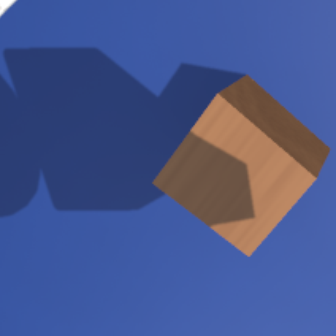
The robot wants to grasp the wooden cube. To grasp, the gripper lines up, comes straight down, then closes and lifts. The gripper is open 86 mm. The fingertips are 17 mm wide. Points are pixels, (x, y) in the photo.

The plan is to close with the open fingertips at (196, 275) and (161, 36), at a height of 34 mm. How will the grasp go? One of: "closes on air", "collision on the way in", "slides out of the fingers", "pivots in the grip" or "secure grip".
slides out of the fingers
